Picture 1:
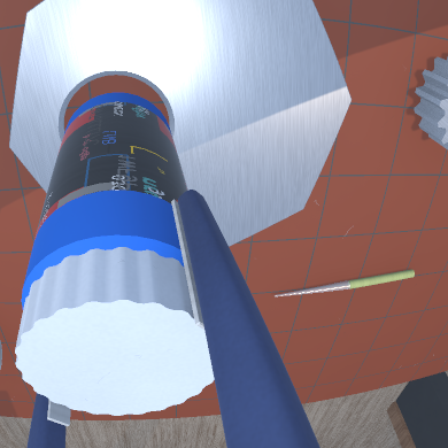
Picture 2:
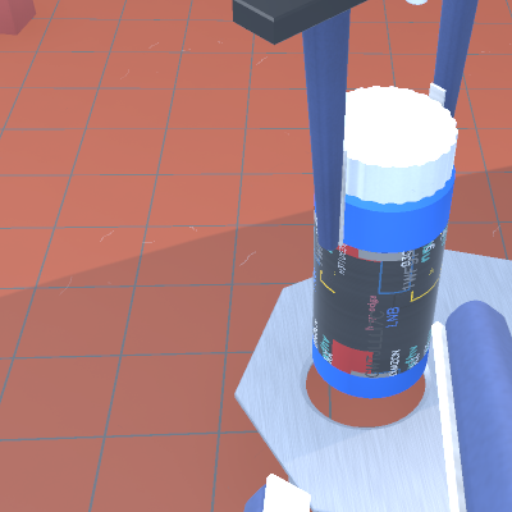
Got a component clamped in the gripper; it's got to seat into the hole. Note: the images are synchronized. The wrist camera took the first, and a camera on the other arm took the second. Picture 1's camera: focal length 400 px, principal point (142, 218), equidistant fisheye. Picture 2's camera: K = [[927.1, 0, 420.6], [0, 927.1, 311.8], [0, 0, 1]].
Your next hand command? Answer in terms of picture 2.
Tilt the component's rear end 2° to the left and 3° further from the camera, pivoting on its leading end. Shift the component 1.2 mm to the left. Then guide it straight in.
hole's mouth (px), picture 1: (116, 127)
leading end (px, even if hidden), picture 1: (117, 141)
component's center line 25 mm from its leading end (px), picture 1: (117, 174)
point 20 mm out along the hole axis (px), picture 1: (113, 146)
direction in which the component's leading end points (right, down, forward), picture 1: [-0.05, -0.58, 0.81]
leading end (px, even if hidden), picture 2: (369, 356)
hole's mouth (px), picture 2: (365, 378)
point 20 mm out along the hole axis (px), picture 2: (366, 338)
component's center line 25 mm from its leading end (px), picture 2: (374, 306)
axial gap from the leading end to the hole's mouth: 12.3 mm
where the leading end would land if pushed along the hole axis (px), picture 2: (369, 380)
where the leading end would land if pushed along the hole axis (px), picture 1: (119, 130)
